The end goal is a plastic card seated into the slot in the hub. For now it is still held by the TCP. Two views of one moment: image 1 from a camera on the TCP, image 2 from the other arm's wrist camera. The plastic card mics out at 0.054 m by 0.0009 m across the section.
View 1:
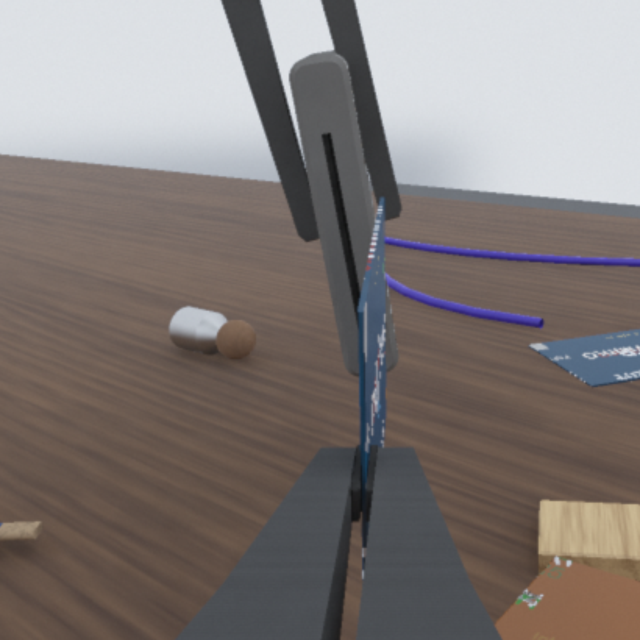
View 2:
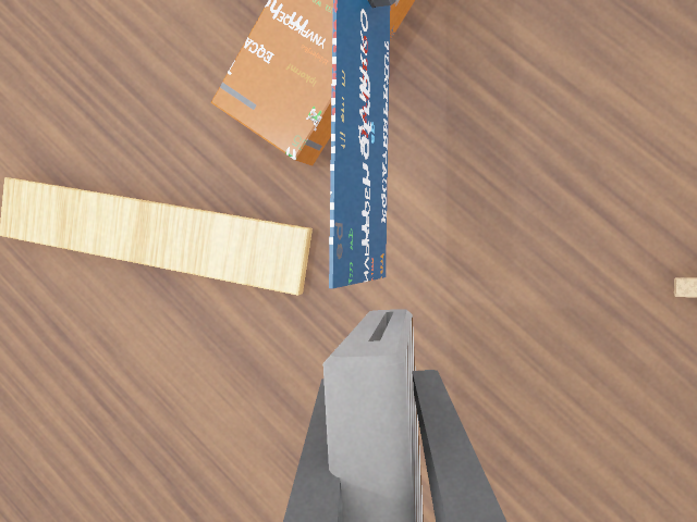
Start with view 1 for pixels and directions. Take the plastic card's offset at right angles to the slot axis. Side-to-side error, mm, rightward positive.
7.8 mm
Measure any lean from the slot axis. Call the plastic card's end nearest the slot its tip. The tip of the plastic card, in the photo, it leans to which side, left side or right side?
right
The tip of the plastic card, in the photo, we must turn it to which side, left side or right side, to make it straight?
left
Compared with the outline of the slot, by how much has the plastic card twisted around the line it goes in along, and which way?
Clockwise, 9°.
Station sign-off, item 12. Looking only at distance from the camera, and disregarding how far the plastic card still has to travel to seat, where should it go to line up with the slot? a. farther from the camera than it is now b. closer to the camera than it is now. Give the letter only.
b
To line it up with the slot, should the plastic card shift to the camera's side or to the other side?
the camera's side
